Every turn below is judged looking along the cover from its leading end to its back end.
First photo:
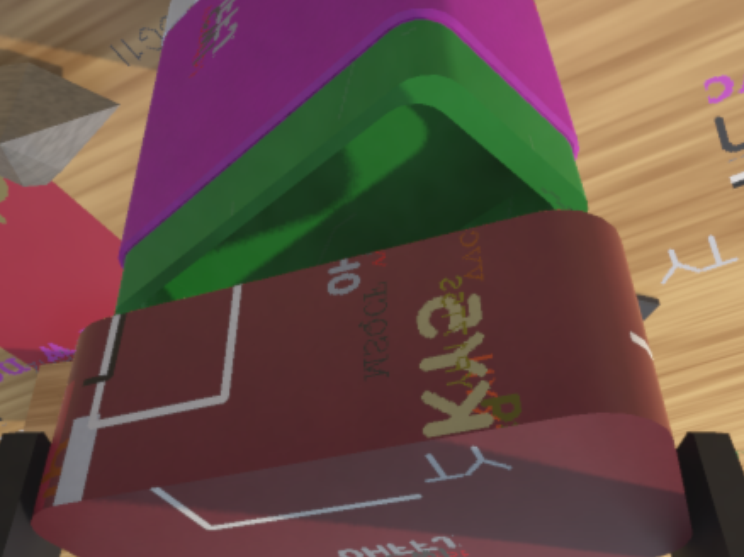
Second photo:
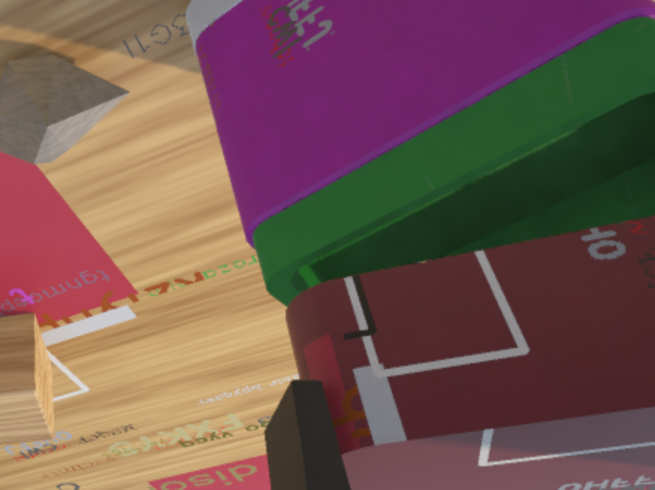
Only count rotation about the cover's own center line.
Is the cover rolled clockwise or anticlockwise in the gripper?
clockwise
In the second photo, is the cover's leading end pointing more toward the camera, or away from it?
away
